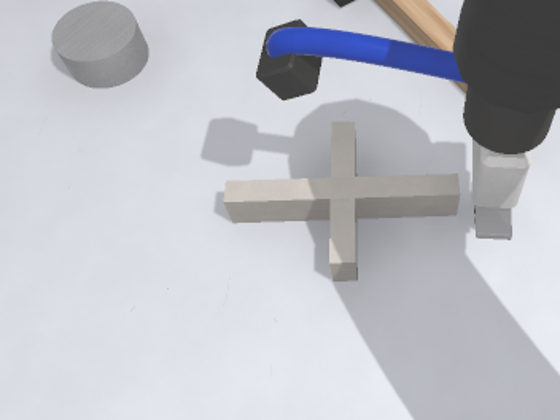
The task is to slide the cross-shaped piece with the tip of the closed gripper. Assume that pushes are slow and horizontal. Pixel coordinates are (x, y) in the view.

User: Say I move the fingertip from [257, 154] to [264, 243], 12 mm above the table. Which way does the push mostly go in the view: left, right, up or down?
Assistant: down

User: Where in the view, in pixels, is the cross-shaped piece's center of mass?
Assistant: [344, 198]

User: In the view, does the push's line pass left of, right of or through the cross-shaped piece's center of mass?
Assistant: Left of it

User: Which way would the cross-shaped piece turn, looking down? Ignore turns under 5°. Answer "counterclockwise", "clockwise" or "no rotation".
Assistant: counterclockwise
